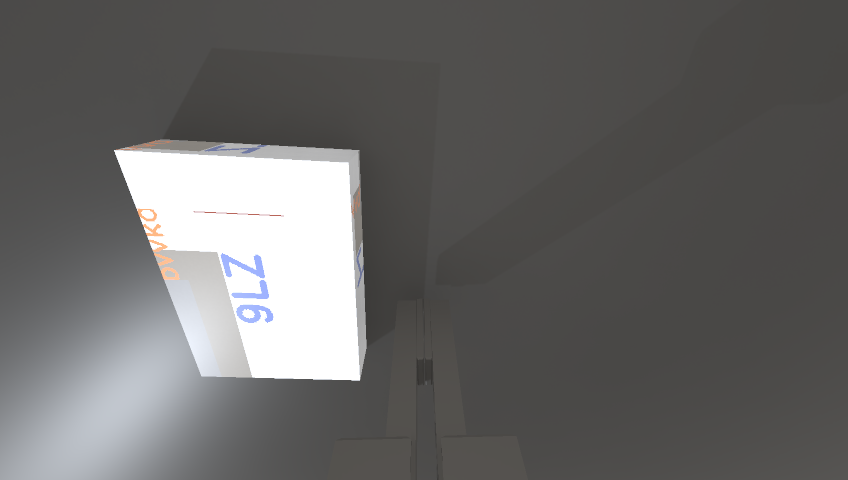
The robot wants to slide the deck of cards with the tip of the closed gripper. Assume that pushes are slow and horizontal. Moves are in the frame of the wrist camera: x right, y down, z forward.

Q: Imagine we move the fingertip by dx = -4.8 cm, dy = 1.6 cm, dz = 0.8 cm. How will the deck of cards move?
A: It slides, and turns clockwise by about 35° (seen from above).
